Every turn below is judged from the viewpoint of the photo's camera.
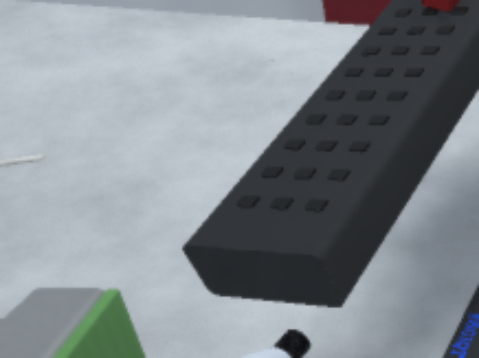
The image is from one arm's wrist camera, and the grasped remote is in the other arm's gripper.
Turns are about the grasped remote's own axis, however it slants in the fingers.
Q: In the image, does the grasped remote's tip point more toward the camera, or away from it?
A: toward

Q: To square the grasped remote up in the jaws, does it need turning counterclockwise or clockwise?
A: clockwise

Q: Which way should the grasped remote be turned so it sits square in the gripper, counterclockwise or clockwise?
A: clockwise
